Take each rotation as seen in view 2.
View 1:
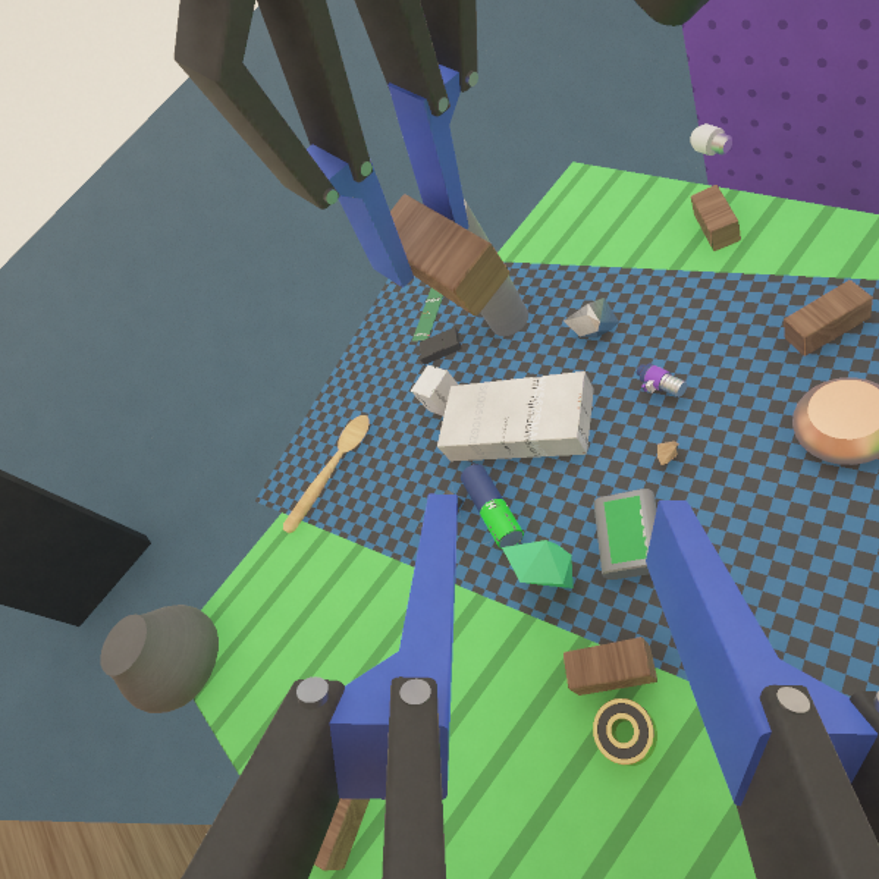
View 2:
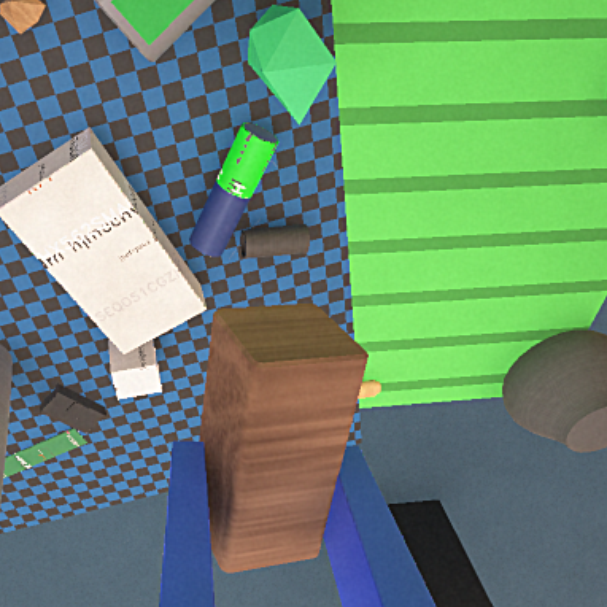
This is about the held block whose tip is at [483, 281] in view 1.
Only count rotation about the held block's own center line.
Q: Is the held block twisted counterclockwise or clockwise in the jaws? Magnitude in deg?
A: 17° counterclockwise

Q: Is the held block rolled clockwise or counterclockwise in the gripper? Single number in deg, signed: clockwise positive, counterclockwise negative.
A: -17
